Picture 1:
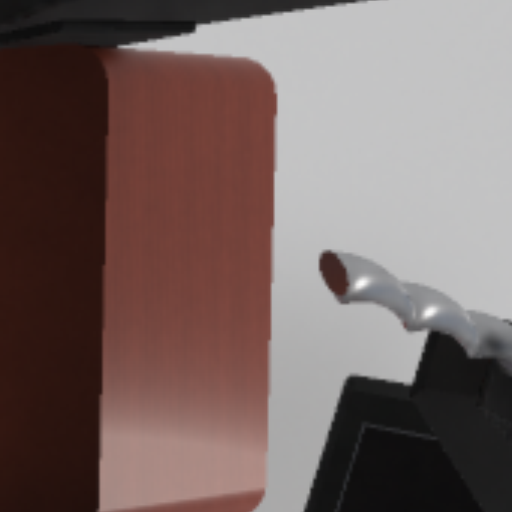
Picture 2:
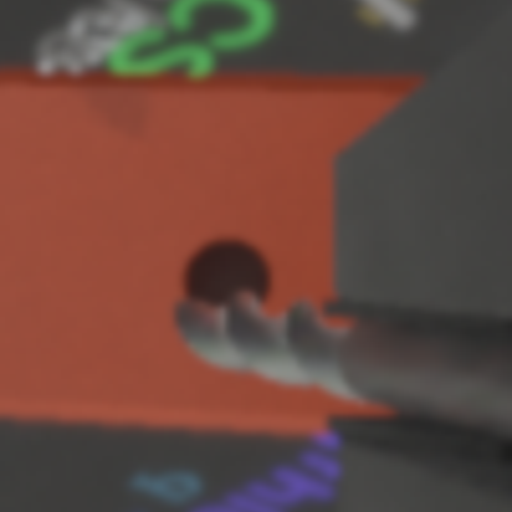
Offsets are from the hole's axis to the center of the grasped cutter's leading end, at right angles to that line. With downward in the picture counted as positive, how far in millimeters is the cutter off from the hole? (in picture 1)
-0.7 mm

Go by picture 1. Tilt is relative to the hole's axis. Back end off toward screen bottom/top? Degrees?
Toward screen bottom, 15°

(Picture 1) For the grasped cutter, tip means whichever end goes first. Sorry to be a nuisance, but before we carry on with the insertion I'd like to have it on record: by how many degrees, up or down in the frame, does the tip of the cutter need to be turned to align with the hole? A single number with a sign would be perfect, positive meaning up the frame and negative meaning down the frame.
-15°

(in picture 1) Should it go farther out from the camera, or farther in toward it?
Farther out from the camera, 2.5 mm.

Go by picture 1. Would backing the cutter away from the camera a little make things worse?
No
